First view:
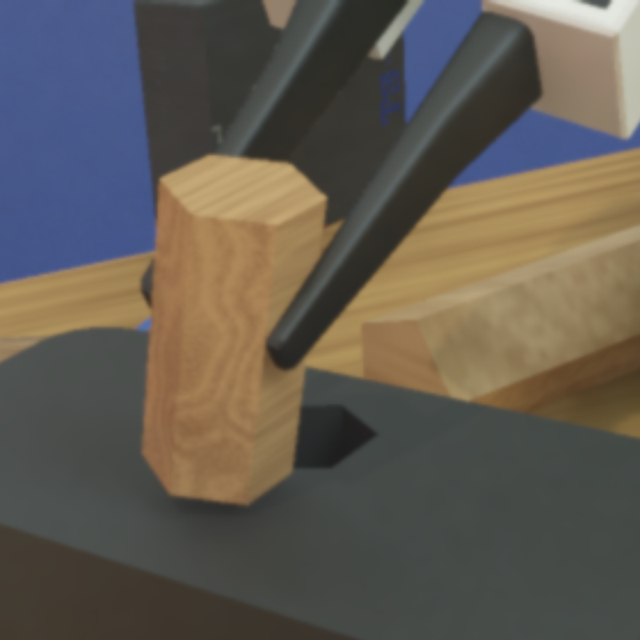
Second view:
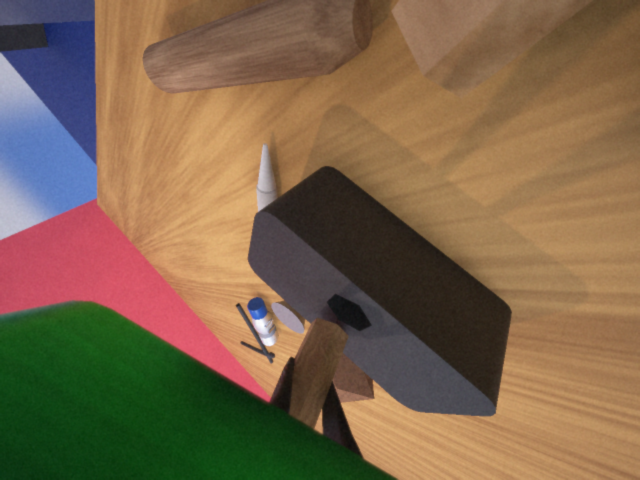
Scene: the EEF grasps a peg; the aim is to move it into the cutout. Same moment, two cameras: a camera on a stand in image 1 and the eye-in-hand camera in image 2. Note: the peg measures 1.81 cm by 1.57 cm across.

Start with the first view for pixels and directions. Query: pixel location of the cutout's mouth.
(295, 436)
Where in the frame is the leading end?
(216, 463)
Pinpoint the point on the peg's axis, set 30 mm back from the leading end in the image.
(238, 234)
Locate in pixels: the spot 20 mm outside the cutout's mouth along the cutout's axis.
(286, 287)
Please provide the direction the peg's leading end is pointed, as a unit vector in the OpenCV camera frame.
[-0.06, 0.81, 0.59]
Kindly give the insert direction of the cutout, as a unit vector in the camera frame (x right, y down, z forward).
[0.10, 0.87, 0.48]
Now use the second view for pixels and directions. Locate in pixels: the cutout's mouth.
(348, 313)
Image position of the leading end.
(329, 329)
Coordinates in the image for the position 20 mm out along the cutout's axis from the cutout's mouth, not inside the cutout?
(319, 355)
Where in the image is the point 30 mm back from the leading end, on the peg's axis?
(298, 402)
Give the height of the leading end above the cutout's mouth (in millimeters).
3.5 mm
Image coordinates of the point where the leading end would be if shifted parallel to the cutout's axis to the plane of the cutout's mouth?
(333, 323)
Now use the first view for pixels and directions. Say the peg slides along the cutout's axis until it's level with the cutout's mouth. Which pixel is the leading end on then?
(218, 488)
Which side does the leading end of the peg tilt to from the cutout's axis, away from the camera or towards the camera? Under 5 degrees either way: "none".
away
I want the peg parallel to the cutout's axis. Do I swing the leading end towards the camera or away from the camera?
towards
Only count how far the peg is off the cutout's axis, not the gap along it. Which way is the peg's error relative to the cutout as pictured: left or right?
Left
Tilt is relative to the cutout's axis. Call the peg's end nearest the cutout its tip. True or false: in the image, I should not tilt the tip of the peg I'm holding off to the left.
True
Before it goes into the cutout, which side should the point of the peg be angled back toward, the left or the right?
It should be angled back toward the right.
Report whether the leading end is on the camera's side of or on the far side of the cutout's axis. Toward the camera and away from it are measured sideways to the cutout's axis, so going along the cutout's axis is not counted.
camera's side
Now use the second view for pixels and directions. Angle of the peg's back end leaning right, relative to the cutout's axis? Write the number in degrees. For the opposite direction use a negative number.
11
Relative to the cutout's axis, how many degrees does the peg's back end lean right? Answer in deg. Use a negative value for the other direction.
11
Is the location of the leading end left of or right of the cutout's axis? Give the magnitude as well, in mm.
left, 2.5 mm
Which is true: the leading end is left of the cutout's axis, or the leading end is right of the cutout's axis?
left
